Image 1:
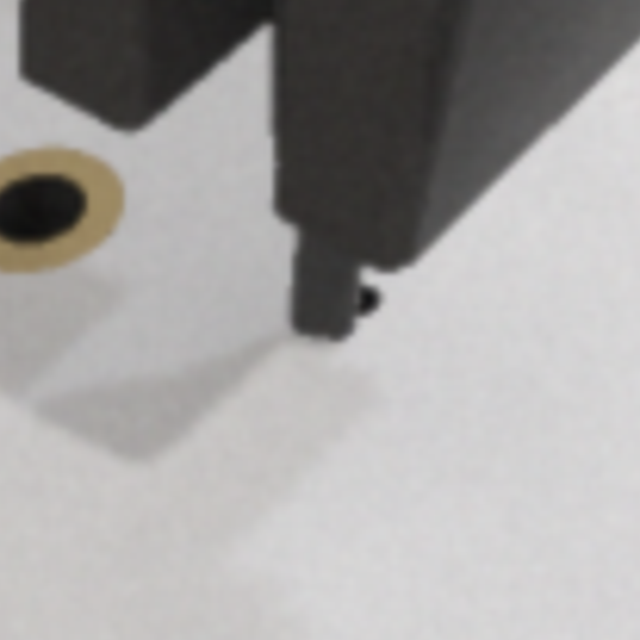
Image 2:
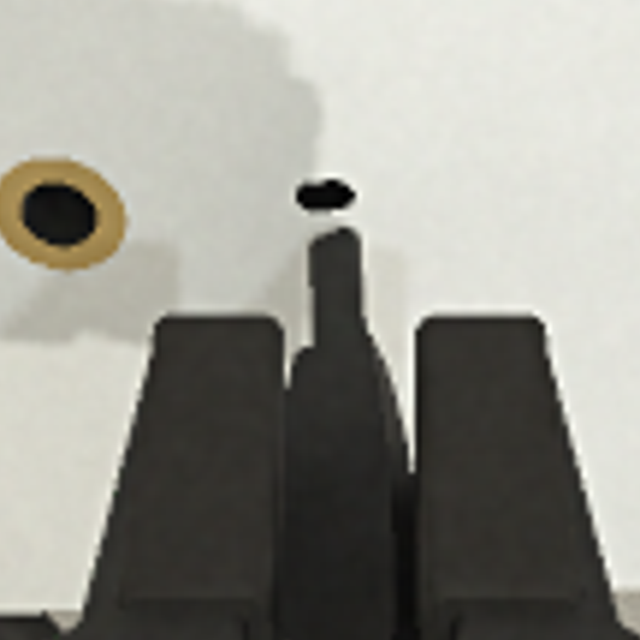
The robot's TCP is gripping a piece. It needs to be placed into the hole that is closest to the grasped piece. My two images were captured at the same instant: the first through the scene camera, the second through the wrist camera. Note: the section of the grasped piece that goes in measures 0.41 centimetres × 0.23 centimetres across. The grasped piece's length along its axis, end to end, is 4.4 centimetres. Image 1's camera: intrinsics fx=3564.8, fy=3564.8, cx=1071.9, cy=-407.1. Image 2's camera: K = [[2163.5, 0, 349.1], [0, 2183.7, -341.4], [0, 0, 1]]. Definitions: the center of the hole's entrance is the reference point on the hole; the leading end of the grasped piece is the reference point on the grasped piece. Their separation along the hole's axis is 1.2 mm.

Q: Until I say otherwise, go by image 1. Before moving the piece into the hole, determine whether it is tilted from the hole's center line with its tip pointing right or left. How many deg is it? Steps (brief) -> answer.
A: Tip at x=321, y=324
10 mm back along its center line: x=332, y=213
If it were straight, that would be at x=308, y=206
The difference has a component of 23.5 px right
At about 17.6 px/mm, that's 23.5 / 17.6 = 1.3 mm
Its tail end leans asin(1.3 / 10) = 7° that way, so its tip points left
Answer: left, 7°
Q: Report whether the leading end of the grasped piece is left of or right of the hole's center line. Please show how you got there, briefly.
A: Tip at x=321, y=324, hole at x=345, y=296
Gap along the axis ≈ 1.2 mm
Pushed straight in, it lands at x=323, y=338
Its miss has a component of 26.2 px left
Scale that way ≈ 16.94 px/mm
Offset = 26.2 / 16.94 = 1.5 mm
Answer: left
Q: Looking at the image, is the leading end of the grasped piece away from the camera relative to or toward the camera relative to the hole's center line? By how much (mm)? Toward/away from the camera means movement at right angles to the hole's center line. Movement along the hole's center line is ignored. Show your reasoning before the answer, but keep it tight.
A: Image 1: tip at x=321, y=324, hole at x=345, y=296
Image 2: tip at x=334, y=242, hole at x=324, y=196
Let g be the gap along the axis, d the offset away from image 1's camera, and s the offset to the right in image 1
s ≈ -1.5 mm
In image 1 it looks -1.4 mm out along the axis: 0.68 g + 0.73 d = -1.4
In image 2 it looks 3.2 mm out along the axis: 0.62 g - 0.5 d - 0.6 s = 3.2
Solving: g = 1.2 mm, d = -3.1 mm
Answer: toward, 3.1 mm
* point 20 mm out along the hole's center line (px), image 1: x=319, y=57
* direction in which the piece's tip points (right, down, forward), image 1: [-0.19, 0.77, 0.61]
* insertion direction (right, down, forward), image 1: [-0.05, 0.81, 0.59]
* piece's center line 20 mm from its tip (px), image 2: x=343, y=429
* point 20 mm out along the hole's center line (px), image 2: x=288, y=383
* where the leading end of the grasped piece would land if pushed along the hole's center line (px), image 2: x=336, y=232
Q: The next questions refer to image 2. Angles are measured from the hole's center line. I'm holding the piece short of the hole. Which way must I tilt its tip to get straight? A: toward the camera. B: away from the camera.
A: A
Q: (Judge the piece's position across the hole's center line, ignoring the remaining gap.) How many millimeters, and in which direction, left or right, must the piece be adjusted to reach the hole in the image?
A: 1.4 mm, left
